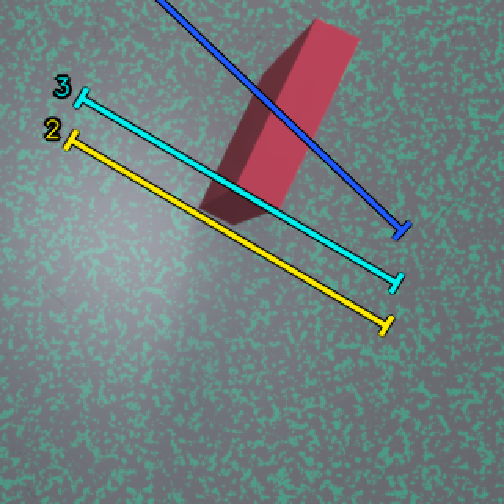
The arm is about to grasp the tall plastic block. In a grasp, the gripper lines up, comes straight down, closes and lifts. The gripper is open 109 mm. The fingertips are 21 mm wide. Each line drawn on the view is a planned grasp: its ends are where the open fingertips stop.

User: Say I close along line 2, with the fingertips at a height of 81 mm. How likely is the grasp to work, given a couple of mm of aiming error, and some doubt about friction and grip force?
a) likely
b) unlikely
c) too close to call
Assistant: b
